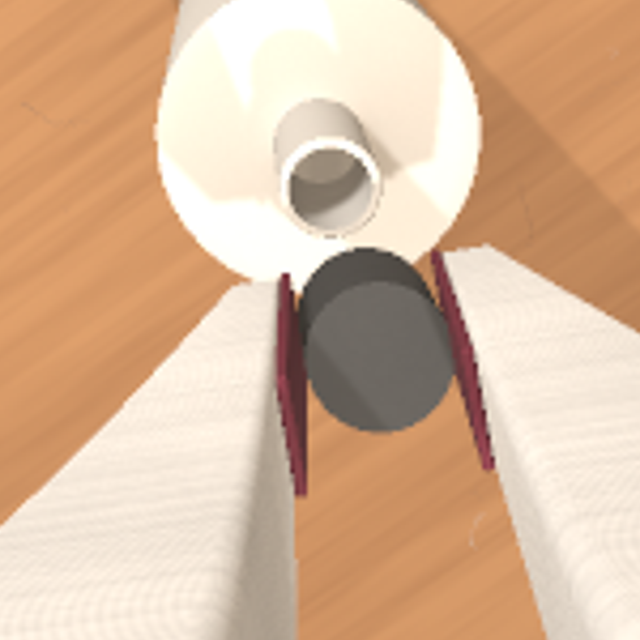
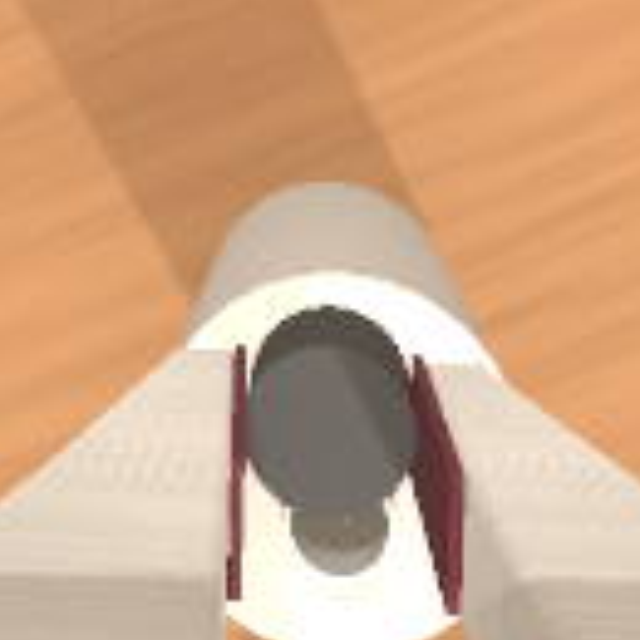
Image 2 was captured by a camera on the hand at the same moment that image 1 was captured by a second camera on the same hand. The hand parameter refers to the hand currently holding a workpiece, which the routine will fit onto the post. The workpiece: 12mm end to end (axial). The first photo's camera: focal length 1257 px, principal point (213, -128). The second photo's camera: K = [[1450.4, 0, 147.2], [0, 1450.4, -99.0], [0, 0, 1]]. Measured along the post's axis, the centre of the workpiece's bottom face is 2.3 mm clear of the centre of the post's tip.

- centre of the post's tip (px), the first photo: (330, 188)
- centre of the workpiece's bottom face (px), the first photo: (365, 315)
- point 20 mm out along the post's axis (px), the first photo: (346, 258)
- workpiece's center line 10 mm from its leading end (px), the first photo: (377, 348)
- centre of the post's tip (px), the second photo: (339, 526)
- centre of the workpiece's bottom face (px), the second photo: (330, 383)
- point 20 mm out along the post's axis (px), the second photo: (343, 610)
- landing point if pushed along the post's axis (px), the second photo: (330, 377)
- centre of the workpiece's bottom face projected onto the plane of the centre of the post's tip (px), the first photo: (363, 306)

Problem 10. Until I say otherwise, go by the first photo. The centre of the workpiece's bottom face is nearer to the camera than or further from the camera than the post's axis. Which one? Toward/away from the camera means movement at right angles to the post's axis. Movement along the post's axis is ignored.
further

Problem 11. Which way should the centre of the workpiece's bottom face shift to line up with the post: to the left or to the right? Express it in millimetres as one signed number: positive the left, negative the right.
0.5

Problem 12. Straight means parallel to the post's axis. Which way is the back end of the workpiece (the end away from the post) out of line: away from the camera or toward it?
Toward it

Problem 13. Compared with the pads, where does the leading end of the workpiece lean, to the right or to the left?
left

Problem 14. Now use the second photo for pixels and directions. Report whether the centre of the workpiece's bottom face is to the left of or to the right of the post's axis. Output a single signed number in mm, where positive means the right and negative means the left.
-0.3
